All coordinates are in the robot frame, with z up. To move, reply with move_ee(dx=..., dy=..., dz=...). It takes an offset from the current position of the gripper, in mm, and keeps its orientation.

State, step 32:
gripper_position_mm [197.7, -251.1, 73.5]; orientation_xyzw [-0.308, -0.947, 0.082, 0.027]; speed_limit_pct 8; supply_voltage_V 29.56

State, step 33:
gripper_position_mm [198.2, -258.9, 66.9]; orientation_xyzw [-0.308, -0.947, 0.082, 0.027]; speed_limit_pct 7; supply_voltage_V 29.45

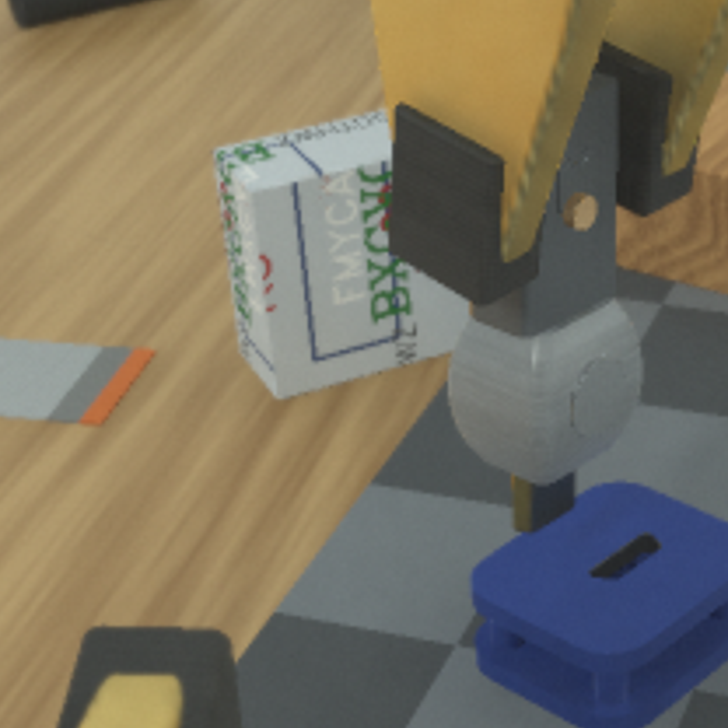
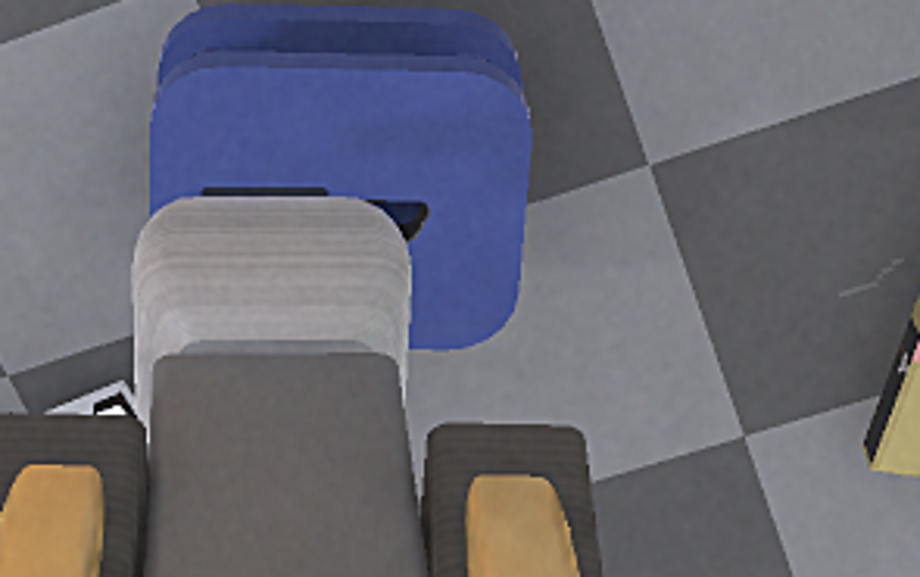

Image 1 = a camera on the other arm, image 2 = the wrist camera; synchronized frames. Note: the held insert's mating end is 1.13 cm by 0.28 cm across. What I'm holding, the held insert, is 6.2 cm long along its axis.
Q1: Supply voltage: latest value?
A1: 29.45 V
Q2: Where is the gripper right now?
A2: [198.2, -258.9, 66.9]
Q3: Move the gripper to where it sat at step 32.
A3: move_ee(dx=-0.5, dy=7.8, dz=6.6)
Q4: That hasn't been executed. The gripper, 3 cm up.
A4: move_ee(dx=0.0, dy=0.0, dz=30.0)
